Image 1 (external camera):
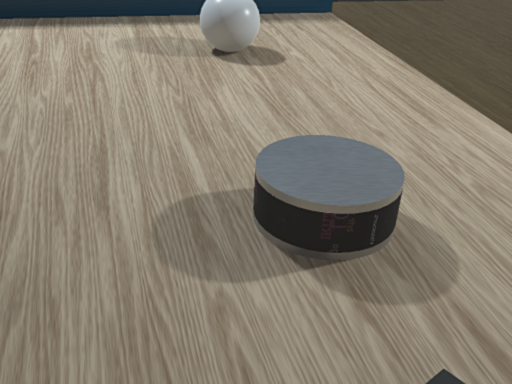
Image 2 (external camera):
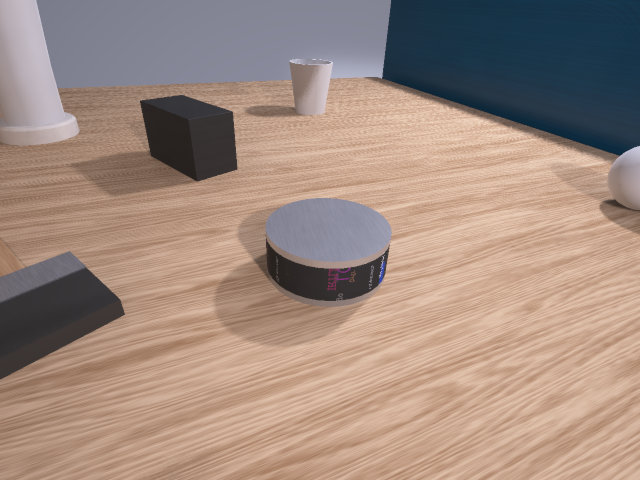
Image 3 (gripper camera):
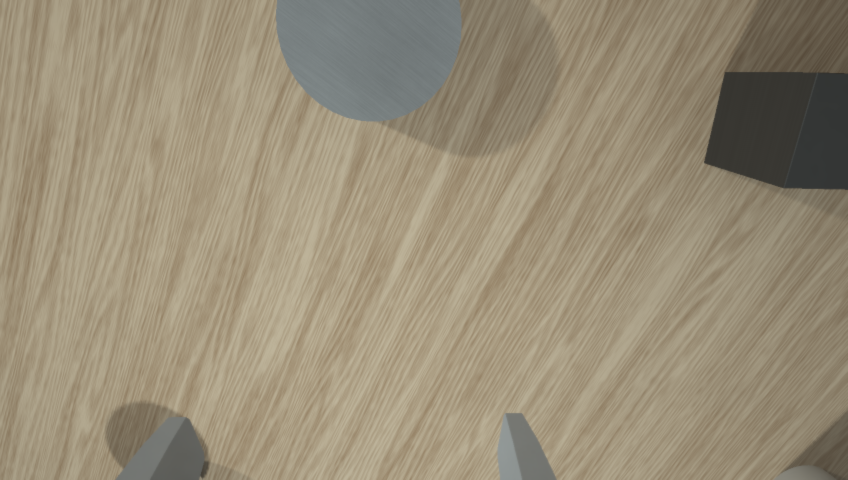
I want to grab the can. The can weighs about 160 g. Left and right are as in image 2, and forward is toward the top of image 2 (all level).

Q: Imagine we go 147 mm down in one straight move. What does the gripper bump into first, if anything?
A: Nothing
